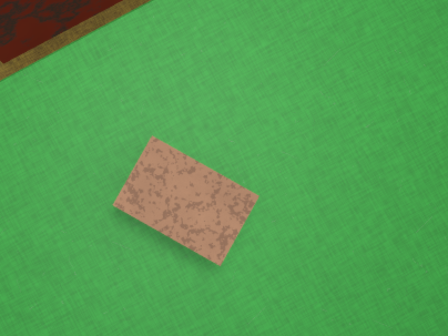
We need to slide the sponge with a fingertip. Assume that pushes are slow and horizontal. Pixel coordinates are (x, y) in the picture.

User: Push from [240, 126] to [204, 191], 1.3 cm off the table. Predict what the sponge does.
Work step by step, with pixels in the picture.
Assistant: In the picture, it goes mostly down.
The center of mass is at [184, 200].
The push's line passes right of the center of mass.
Pushing down, right of the center of mass, turns it clockwise.
Answer: It slides, and turns clockwise by about 15° (seen from above).
